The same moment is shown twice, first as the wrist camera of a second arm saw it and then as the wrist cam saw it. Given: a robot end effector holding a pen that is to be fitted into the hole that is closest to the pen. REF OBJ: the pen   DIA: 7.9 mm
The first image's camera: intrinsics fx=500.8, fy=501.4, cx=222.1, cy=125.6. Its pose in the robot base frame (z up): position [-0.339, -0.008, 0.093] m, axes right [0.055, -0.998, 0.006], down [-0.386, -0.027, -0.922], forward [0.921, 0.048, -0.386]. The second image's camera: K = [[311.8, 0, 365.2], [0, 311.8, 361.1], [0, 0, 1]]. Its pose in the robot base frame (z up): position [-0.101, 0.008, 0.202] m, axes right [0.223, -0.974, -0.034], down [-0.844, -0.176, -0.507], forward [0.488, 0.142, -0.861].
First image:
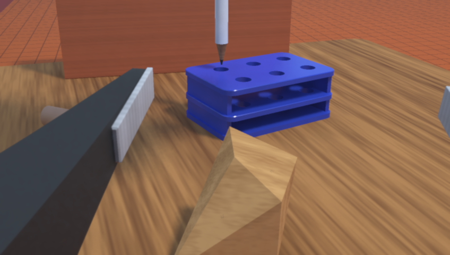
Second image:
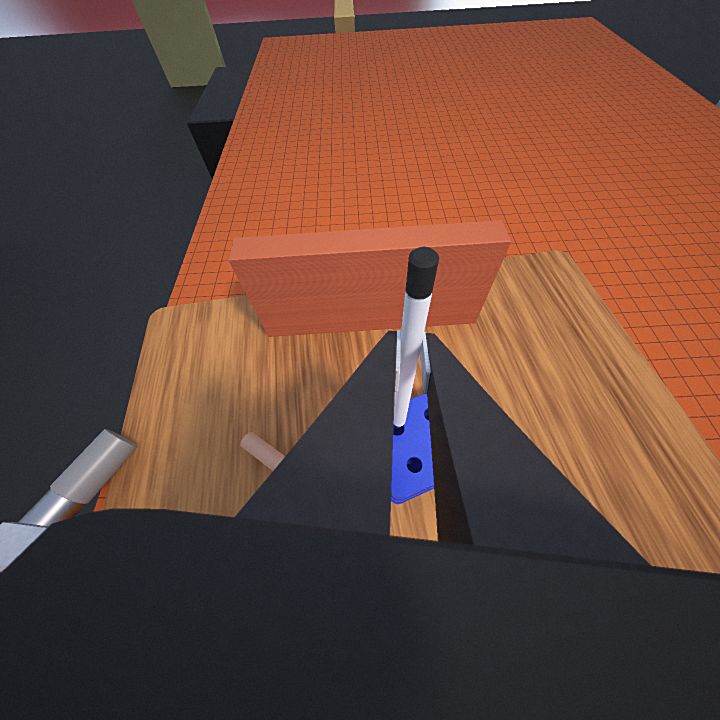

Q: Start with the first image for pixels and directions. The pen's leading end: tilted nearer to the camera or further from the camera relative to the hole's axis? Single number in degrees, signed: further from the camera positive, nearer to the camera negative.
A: 0
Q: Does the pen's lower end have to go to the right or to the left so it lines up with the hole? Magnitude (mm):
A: Left, 0.3 mm
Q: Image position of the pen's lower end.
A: (221, 64)
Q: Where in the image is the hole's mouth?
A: (221, 69)
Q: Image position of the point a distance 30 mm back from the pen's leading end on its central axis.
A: (221, 16)
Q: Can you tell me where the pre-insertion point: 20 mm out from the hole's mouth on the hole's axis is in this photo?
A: (221, 37)
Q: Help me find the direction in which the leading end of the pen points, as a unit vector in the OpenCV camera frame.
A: [0.00, 0.92, 0.39]
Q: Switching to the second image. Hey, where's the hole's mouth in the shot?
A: (397, 428)
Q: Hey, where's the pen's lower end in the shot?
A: (397, 427)
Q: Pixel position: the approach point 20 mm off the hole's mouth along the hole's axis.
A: (398, 417)
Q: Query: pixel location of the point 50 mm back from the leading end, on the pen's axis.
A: (402, 395)
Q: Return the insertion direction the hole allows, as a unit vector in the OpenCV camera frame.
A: [0.03, 0.51, 0.86]
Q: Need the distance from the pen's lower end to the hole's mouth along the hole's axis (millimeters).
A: 3.2 mm
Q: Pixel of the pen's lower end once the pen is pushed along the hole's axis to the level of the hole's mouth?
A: (397, 429)
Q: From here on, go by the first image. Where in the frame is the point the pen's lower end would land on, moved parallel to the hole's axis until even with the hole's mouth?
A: (221, 69)
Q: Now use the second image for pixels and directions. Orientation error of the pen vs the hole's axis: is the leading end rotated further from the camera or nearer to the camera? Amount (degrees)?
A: 0°
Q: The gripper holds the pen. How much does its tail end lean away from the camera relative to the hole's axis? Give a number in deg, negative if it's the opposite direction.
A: 0
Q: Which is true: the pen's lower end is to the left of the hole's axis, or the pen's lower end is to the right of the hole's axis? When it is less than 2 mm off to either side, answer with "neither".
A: neither
